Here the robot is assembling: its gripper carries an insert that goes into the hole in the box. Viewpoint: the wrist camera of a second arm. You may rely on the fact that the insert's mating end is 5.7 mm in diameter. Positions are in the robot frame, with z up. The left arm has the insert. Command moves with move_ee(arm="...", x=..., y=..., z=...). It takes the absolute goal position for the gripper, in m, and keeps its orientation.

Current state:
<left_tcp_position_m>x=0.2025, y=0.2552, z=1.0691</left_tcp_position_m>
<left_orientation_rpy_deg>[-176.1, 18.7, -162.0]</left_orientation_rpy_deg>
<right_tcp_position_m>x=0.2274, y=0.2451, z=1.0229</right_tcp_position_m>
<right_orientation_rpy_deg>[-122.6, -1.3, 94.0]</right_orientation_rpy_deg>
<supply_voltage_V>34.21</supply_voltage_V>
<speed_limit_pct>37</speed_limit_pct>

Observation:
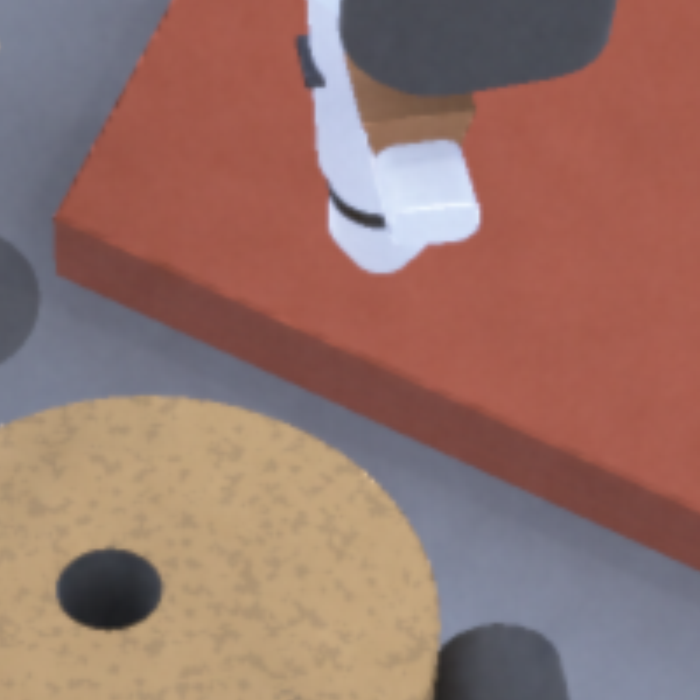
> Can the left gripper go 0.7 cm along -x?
move_ee(arm="left", x=0.1955, y=0.2552, z=1.0691)

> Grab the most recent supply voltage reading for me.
34.21 V
